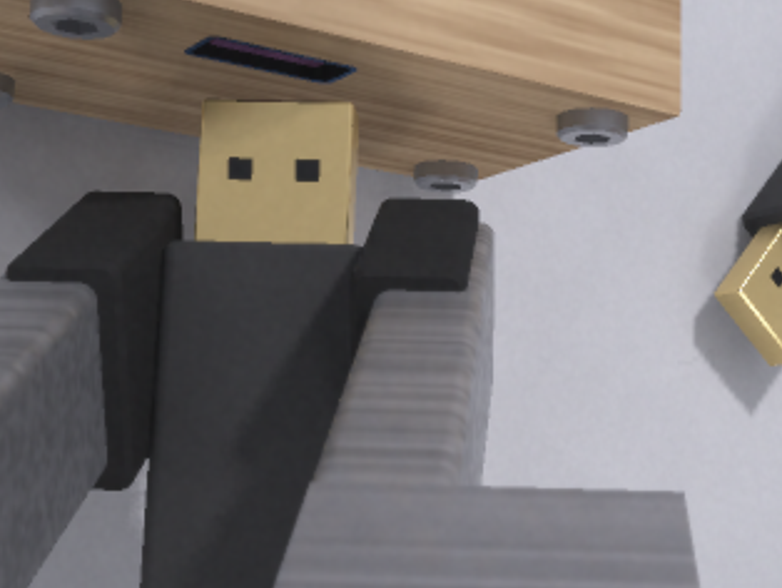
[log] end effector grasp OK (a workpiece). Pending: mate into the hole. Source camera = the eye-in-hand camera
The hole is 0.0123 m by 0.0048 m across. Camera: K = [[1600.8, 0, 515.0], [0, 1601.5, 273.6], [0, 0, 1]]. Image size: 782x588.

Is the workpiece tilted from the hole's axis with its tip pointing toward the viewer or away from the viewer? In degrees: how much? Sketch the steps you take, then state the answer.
If it were straight, the workpiece would be seen about 74° from end-on
It's seen about 74° from end-on
Its tail end leans 74 - 74 = 0°
Answer: 0 degrees
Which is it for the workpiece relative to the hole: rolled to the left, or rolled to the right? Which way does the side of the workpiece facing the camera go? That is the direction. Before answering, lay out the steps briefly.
Across its tip, its midline runs from (207, 105) to (356, 108)
Matched to the hole, that would run from (213, 93) to (347, 120)
So it's rolled about 36° to the left
Answer: Left
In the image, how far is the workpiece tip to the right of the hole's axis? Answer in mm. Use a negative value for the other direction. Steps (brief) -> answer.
Tip at (282, 107), hole at (272, 60)
Gap along the axis ≈ 3.7 mm
Pushed straight in, it lands at (284, 63)
Its miss has a component of 12.6 px to the right
Scale that way ≈ 12.58 px/mm
Offset = 12.6 / 12.58 = 1.0 mm
Answer: 1.0
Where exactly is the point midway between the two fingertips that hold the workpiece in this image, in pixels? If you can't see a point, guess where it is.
(283, 297)
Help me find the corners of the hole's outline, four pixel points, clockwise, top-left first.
(188, 52), (214, 37), (353, 68), (325, 82)
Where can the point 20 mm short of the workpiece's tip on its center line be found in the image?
(268, 354)
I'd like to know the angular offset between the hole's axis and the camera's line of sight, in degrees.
73
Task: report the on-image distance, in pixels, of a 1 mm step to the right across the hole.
12.6
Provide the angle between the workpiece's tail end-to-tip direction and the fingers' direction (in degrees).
62
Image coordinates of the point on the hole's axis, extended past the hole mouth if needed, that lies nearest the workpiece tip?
(269, 104)
